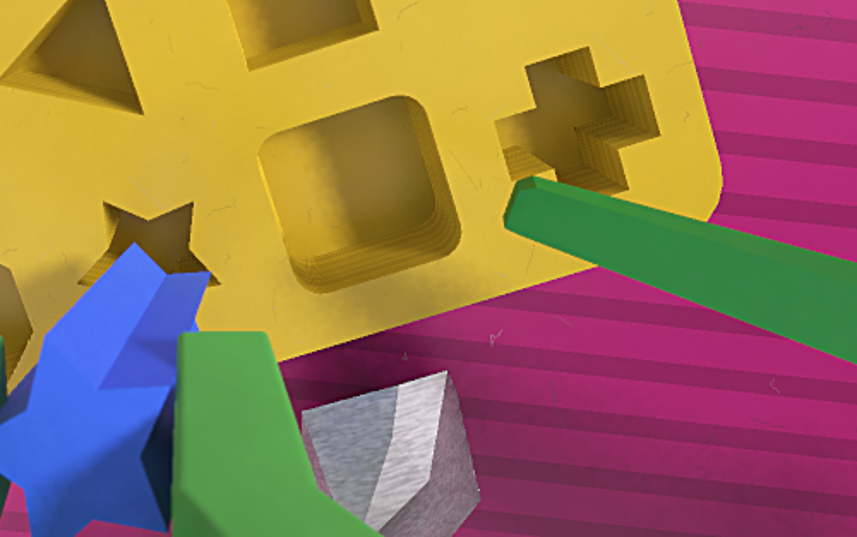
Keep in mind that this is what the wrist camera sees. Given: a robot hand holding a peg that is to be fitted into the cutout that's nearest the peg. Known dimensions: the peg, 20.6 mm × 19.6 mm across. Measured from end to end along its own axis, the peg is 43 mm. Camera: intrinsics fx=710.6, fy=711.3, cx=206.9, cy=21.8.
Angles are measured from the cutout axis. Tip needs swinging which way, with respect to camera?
Toward the camera.
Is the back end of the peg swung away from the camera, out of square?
No
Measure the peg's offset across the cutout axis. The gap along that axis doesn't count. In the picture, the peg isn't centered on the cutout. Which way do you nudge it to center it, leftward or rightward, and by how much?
Leftward, 2.4 mm
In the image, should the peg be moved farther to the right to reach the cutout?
No
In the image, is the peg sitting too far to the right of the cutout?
Yes
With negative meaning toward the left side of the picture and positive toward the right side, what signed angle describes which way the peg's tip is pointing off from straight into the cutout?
+7°
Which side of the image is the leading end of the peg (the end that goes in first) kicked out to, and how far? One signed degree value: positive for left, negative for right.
-7°
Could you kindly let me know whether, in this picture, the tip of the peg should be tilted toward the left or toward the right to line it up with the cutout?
The tip should be tilted toward the left.
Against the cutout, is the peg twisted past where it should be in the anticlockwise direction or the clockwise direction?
clockwise
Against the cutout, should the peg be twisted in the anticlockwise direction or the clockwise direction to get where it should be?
anticlockwise
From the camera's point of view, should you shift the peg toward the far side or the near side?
The near side
